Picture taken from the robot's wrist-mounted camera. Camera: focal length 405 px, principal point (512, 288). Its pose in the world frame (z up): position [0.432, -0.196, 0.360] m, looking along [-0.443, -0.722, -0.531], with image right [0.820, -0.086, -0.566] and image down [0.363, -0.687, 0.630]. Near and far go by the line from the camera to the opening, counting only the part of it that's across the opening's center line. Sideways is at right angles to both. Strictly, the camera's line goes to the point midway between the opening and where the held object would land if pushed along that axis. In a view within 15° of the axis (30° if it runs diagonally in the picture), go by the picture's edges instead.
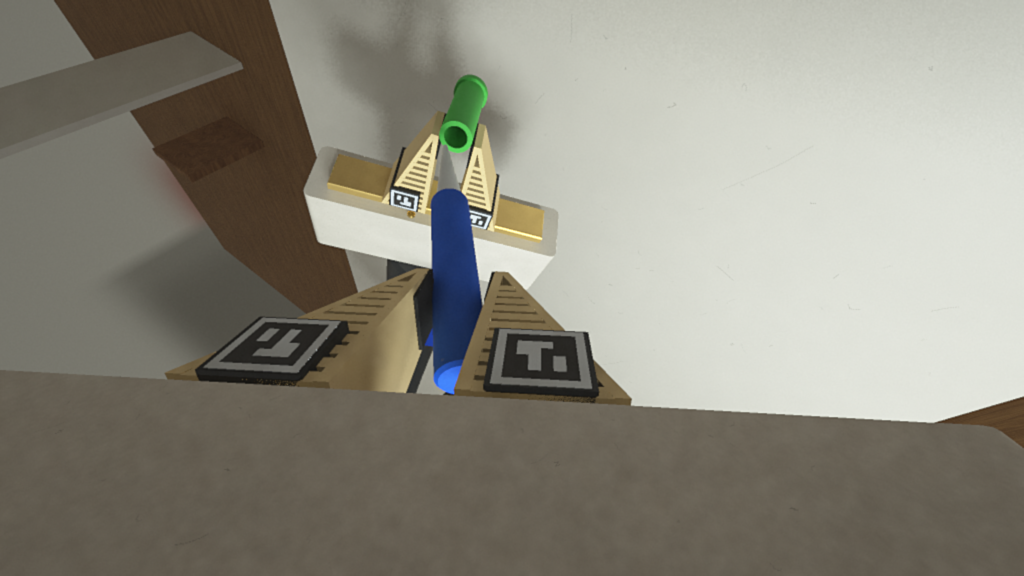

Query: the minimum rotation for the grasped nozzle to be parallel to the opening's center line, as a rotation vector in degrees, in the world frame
[1, -13, -1]
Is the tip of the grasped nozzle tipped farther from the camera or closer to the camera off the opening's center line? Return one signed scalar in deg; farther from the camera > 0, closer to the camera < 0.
8
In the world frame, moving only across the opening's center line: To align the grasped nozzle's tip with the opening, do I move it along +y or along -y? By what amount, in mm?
0 mm
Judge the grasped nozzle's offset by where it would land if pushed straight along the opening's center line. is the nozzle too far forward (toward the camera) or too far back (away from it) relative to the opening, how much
too far back, 2 mm
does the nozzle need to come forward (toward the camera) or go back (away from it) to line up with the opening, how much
forward, 2 mm
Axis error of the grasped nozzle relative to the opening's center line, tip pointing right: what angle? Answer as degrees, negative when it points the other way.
-10
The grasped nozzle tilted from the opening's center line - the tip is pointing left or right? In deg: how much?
10 deg left
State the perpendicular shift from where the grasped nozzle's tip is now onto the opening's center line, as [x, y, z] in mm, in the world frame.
[3.0, -0.1, -1.8]
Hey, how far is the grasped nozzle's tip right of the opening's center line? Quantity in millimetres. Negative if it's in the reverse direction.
-3
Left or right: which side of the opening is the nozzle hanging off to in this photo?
left
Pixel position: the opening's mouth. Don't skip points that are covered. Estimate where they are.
(455, 137)
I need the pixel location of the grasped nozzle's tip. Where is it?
(445, 146)
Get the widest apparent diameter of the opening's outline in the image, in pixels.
25
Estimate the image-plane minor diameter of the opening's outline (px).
21
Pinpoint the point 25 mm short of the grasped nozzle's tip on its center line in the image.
(447, 172)
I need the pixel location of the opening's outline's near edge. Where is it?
(459, 127)
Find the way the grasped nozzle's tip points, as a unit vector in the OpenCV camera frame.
[-0.15, -0.69, 0.71]
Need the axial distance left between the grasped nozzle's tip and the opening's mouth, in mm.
9
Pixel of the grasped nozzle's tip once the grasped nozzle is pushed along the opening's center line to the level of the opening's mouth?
(448, 137)
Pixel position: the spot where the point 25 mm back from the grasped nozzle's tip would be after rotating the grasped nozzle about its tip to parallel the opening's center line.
(434, 175)
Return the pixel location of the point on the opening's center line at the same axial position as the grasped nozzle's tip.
(452, 146)
